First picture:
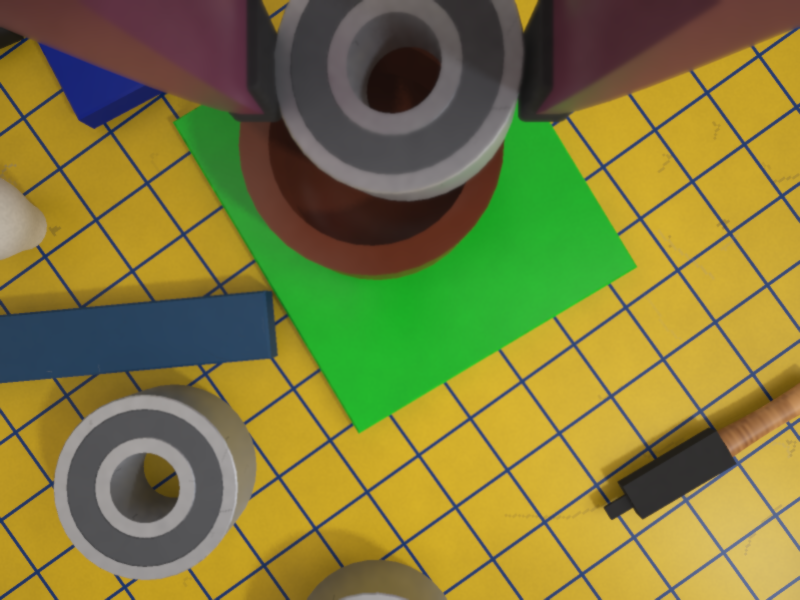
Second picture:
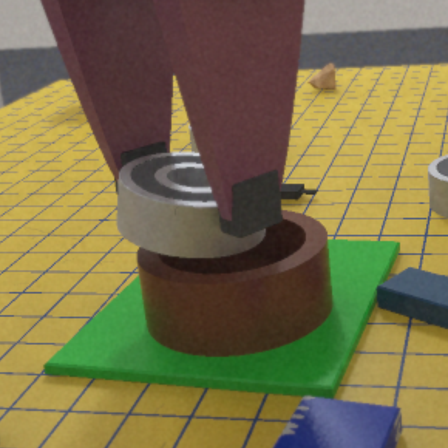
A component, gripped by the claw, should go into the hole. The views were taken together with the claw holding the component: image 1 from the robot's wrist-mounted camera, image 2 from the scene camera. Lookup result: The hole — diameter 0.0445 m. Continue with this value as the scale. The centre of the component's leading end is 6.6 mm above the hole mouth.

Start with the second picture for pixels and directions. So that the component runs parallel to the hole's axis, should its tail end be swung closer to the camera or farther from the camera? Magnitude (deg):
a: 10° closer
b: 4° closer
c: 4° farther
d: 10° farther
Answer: c
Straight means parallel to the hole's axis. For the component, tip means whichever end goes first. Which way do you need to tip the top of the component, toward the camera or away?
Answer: away
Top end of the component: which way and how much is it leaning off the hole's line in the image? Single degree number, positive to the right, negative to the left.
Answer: 11°
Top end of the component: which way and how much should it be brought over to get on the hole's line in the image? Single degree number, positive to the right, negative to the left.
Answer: -11°
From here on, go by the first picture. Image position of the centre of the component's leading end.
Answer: (406, 90)
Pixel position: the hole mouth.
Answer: (371, 142)
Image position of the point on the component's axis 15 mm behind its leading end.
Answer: (393, 64)
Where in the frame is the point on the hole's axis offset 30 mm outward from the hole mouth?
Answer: (358, 80)
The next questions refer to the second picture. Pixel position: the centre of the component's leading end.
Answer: (192, 225)
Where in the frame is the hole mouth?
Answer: (232, 242)
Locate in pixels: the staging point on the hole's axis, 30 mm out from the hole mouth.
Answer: (221, 146)
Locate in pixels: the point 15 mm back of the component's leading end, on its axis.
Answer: (195, 178)
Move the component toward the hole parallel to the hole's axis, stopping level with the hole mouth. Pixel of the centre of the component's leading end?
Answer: (194, 245)
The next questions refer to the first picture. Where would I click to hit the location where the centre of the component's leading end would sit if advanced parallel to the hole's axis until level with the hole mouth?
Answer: (406, 103)
